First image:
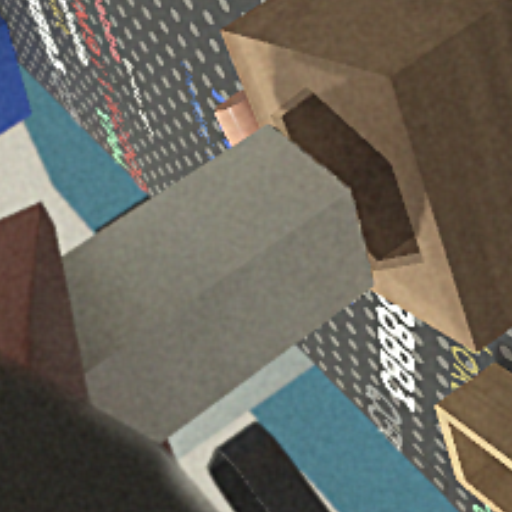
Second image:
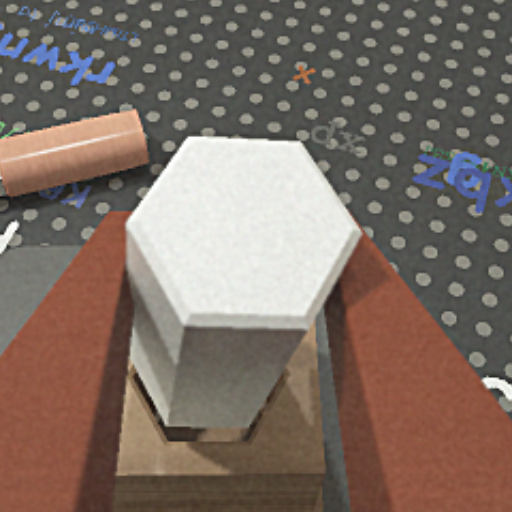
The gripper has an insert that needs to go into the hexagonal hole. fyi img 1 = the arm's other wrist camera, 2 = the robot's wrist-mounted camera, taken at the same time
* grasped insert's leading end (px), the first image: x=302, y=212
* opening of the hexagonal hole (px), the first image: x=342, y=184
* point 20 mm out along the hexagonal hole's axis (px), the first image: x=222, y=265
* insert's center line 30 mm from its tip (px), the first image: x=125, y=333
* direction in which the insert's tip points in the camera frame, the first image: [0.80, -0.52, 0.29]
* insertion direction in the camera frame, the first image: [0.83, -0.55, 0.12]
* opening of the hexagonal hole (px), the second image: x=208, y=374
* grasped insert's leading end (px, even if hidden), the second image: x=207, y=359
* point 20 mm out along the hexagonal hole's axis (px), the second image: x=206, y=327
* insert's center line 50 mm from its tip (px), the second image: x=238, y=254
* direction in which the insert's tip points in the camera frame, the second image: [-0.11, 0.44, 0.89]
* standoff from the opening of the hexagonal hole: 6.9 mm
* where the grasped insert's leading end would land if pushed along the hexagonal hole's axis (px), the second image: x=208, y=375
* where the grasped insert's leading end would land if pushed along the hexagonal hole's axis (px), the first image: x=343, y=184
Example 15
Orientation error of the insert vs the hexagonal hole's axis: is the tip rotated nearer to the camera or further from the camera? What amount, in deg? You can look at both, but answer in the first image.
further, 10°
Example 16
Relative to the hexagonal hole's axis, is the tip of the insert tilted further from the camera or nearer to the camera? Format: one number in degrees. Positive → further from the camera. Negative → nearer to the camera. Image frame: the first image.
+10
